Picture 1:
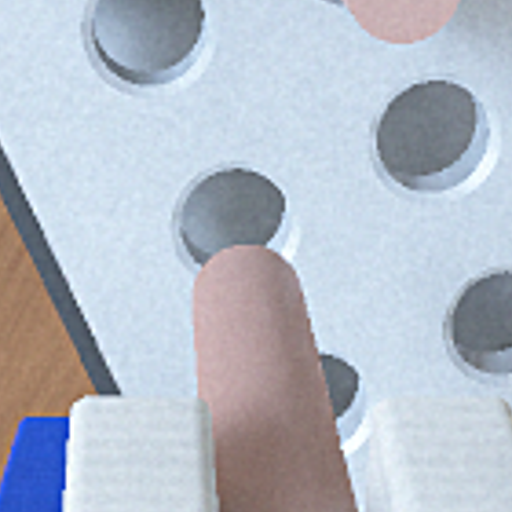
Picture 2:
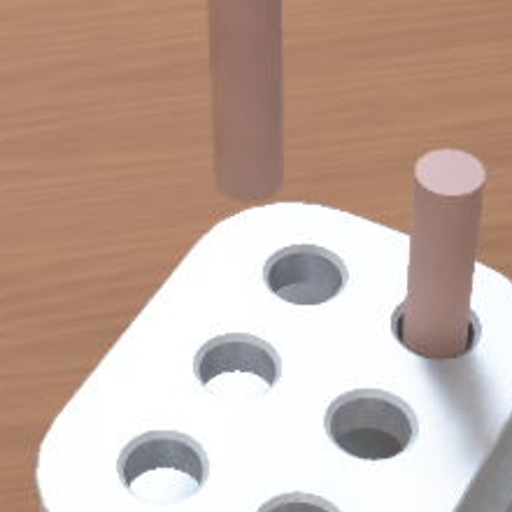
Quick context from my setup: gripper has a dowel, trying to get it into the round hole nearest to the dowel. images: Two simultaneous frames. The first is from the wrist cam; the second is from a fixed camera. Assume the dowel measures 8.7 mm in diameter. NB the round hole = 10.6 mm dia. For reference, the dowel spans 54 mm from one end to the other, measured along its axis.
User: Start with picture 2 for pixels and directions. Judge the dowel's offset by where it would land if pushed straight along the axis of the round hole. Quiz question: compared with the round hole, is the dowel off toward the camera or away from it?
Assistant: Away from it

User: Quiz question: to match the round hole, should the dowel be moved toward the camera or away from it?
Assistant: Toward it

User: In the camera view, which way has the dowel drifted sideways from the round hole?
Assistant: To the right

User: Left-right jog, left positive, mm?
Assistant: 1.9 mm

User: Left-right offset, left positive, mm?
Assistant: -1.9 mm
